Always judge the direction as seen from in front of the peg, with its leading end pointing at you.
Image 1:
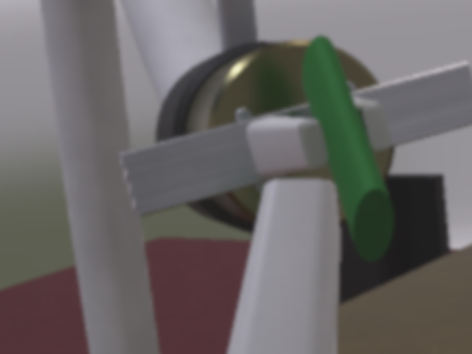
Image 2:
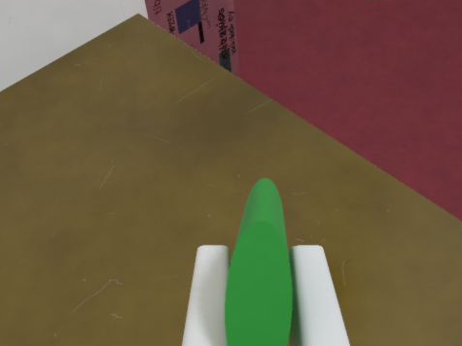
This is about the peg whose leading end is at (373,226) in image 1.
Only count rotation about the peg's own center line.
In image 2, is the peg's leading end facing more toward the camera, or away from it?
Away
